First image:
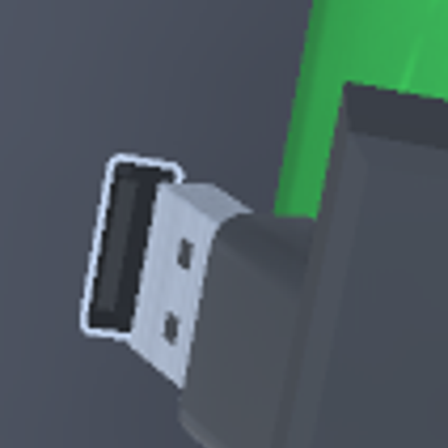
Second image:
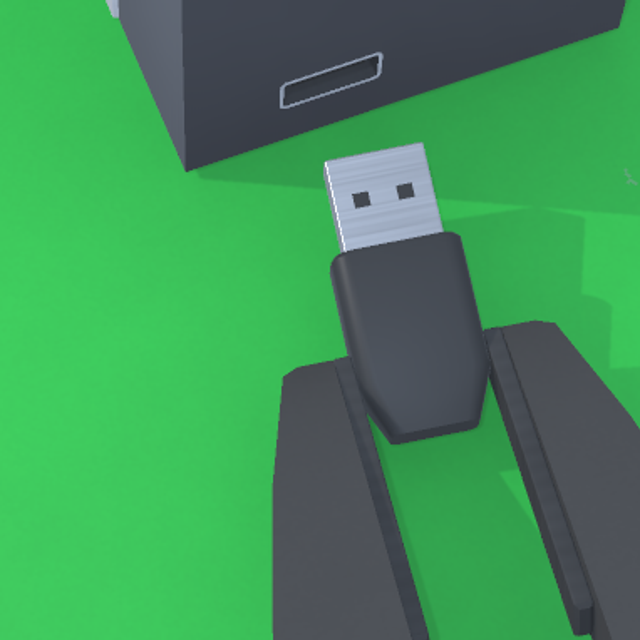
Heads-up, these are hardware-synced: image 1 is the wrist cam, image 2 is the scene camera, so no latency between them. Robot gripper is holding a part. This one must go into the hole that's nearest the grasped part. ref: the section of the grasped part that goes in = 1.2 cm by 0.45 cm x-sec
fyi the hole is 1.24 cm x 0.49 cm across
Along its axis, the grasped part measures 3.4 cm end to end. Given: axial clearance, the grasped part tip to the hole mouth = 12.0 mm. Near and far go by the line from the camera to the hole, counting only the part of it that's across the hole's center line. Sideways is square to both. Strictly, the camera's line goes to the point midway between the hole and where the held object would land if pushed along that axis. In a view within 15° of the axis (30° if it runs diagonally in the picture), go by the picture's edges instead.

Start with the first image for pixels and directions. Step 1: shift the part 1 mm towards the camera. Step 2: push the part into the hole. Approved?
Not yet. That move goes the wrong way. Tilt the part's back end 5 deg up in the image and 14 deg towards the camera, pivoting on its leading end. Turn it 4 deg clockwise, as seen from its back end. Shift the part 1 mm away from the camera. Then slide it straight in.
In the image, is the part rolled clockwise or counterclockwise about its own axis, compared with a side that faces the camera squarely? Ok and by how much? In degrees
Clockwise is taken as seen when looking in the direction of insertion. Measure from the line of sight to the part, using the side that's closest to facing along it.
counterclockwise, 30 deg
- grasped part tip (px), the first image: x=170, y=265
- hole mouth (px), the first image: x=131, y=248
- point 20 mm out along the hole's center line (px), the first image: x=211, y=290
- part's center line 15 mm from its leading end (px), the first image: x=270, y=339
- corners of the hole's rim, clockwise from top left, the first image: x=114, y=159, x=177, y=170, x=147, y=336, x=84, y=327
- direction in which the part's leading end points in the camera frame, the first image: [-0.43, -0.34, 0.83]
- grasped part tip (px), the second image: x=372, y=156
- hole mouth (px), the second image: x=330, y=80
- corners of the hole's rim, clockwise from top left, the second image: x=283, y=85, x=379, y=54, x=376, y=75, x=283, y=107
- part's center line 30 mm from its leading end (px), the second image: x=426, y=395
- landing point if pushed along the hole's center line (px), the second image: x=334, y=77
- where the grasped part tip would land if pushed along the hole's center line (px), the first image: x=124, y=241
